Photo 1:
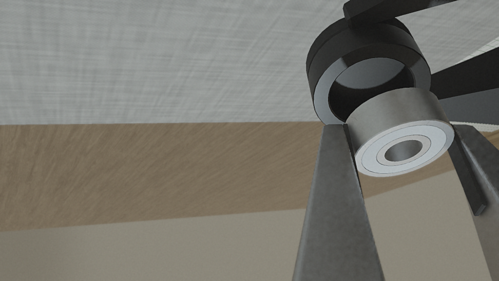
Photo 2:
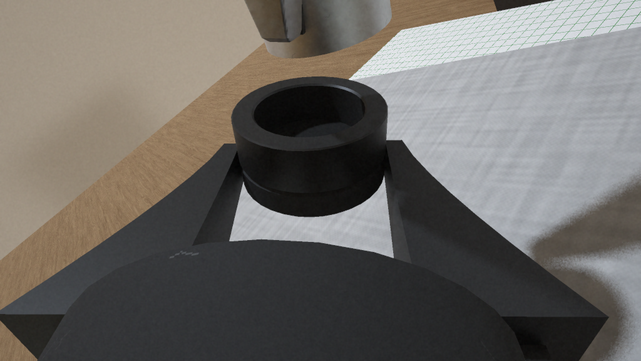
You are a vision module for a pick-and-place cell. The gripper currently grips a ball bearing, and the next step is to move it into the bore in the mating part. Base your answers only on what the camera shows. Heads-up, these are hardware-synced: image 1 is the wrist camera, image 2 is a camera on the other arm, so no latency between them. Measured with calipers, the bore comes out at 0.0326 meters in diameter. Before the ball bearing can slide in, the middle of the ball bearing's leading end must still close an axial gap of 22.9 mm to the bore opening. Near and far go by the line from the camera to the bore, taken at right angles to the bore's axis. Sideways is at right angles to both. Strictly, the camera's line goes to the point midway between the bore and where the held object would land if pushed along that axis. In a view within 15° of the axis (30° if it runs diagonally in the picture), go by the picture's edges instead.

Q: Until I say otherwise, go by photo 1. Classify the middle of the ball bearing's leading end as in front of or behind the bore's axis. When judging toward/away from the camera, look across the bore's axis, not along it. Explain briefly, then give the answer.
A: Photo 1: leading end at (390, 120), bore at (371, 93)
Photo 2: leading end at (327, 28), bore at (309, 107)
Let g be the gap along the axis, d the offset away from photo 1's camera, and s the offset to the right in photo 1
s ≈ 3.0 mm
In photo 1 it looks 10.7 mm out along the axis: 0.66 g + 0.75 d - 0.01 s = 10.7
In photo 2 it looks 19.1 mm out along the axis: 0.89 g - 0.01 d - 0.45 s = 19.1
Solving: g = 22.9 mm, d = -5.9 mm
=> in front

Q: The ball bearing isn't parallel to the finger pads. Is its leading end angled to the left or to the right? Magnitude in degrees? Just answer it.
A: left, 8°

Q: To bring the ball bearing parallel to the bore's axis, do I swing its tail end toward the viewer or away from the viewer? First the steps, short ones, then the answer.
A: If it were straight, the ball bearing would be seen about 45° from end-on
It's seen about 57° from end-on
Its tail end leans 57 - 45 = 12° away from the viewer, so its leading end points toward the viewer
=> toward
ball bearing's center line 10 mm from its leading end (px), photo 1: (400, 144)
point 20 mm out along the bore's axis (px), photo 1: (384, 128)
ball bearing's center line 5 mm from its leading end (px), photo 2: (322, 8)
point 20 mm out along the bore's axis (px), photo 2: (304, 38)
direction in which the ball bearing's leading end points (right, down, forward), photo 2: [0.25, 0.75, 0.61]
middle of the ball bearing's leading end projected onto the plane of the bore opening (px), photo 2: (330, 110)
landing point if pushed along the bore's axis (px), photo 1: (374, 80)
